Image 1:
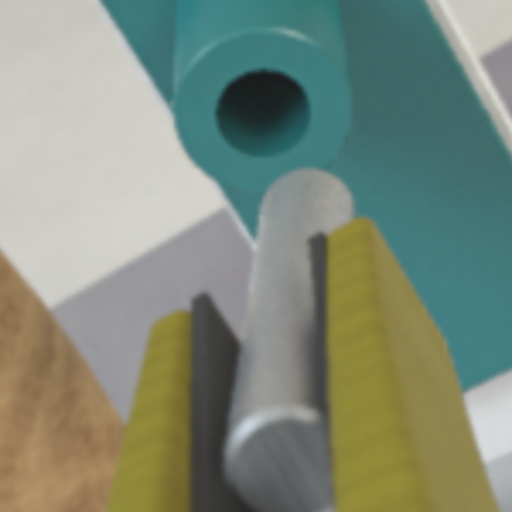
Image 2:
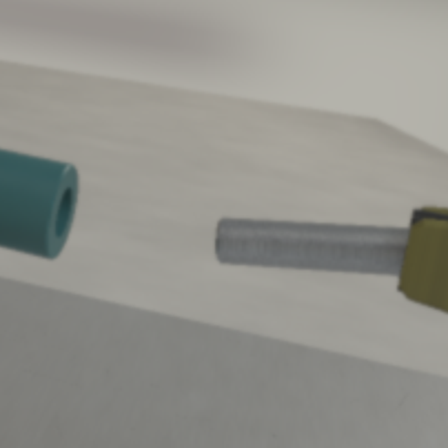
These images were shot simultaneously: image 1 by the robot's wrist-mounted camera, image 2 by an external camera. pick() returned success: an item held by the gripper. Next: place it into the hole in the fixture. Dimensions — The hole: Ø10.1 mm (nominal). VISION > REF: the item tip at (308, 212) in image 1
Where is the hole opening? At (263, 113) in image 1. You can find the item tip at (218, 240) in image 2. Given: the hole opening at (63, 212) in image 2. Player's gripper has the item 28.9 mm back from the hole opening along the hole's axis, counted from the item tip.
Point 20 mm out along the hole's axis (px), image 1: (268, 196)
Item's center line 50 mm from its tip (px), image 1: (292, 424)
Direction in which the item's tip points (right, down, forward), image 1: [0.07, -0.35, 0.93]
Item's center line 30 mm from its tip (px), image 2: (391, 251)
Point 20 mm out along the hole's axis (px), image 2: (166, 236)
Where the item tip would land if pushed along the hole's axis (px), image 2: (70, 206)
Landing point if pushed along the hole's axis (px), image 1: (296, 90)
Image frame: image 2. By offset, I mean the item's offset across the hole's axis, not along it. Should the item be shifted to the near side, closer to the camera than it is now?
Yes
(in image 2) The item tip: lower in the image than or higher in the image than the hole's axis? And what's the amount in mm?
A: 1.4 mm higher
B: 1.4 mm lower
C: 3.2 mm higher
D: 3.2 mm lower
A
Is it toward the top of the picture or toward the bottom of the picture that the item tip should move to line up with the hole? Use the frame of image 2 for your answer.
Down
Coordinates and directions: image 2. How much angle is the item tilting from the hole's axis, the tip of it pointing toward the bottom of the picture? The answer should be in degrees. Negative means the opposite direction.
10
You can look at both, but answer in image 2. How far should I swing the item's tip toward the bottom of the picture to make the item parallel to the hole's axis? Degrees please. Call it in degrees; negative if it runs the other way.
-10
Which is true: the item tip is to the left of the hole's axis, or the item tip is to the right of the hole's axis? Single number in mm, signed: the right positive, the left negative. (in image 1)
3.6
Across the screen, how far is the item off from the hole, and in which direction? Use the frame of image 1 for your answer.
3.6 mm to the right
